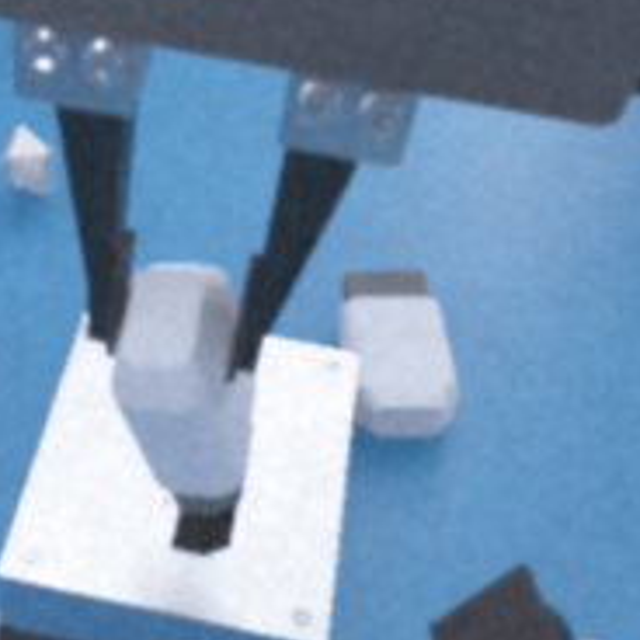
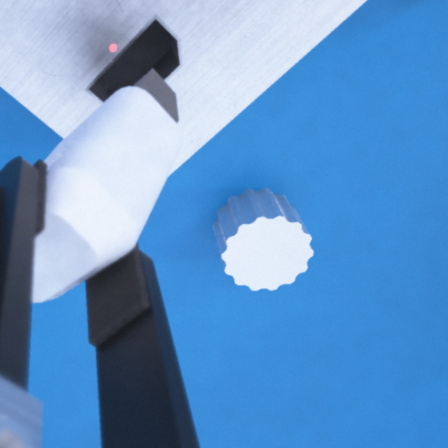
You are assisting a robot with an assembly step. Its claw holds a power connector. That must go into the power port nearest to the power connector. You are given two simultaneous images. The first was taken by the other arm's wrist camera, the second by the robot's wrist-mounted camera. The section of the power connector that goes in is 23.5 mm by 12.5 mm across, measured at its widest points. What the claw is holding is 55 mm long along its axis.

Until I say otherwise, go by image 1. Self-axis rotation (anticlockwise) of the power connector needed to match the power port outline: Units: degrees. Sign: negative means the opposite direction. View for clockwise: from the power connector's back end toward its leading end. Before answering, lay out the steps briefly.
Across its leading end, its midline runs from [188, 458] to [248, 463]
Matched to the power port, that would run from [188, 458] to [248, 463]
So it's rolled about 0°
=> 0
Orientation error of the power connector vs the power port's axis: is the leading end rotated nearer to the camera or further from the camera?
further
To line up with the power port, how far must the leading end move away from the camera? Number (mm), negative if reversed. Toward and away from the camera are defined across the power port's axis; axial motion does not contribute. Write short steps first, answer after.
Image 1: leading end at [218, 461], power port at [207, 510]
Image 2: leading end at [134, 120], power port at [138, 71]
Let g be the gap along the axis, d the offset away from image 1's camera, and s the offset to the right in image 1
s ≈ 0.0 mm
In image 1 it looks 10.2 mm out along the axis: 0.61 g + 0.8 d = 10.2
In image 2 it looks -4.3 mm across the axis (right is positive): 0.9 d + 0.44 s = -4.3
Solving: g = 23.0 mm, d = -4.8 mm
=> 4.8
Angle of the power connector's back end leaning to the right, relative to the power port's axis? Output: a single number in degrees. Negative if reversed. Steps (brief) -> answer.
Leading end at [218, 461]
50 mm back along its center line: [168, 331]
If it were straight, that would be at [256, 277]
The difference has a component of 73.7 px to the left
At about 5.96 px/mm, that's 73.7 / 5.96 = 12.4 mm
Its back end leans asin(12.4 / 50) = 14° that way, so its leading end points to the right
=> -14
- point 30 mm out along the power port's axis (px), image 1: [226, 421]
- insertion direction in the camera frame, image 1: [-0.07, 0.68, 0.73]
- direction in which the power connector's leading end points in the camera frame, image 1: [0.23, 0.49, 0.84]
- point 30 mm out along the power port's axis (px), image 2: [153, 118]
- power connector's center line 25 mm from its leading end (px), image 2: [100, 172]
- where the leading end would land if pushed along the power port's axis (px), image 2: [125, 85]
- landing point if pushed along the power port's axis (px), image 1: [204, 528]
